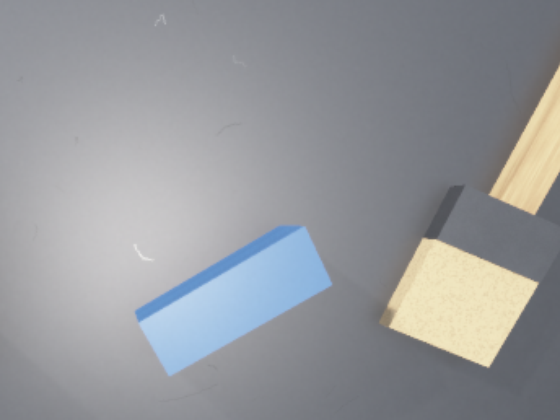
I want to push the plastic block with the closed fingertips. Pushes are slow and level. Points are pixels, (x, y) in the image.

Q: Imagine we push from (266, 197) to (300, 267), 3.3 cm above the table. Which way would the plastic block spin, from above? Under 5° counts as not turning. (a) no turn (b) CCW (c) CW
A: c
